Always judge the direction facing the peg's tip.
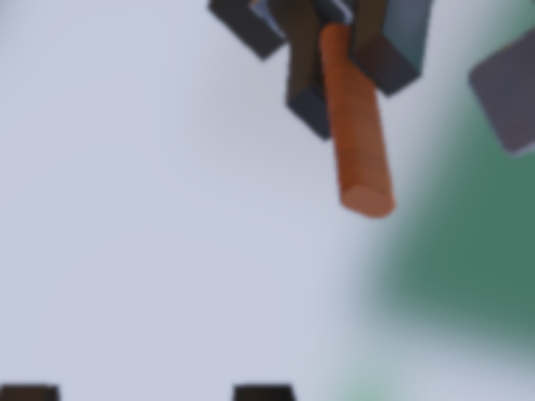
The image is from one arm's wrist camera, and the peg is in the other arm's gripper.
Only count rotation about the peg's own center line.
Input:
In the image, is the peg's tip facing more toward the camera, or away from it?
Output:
Toward
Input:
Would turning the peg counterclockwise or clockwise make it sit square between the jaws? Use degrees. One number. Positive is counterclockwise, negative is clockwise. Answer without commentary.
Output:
-17
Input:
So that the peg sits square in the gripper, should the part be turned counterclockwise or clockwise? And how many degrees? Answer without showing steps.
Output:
17° clockwise
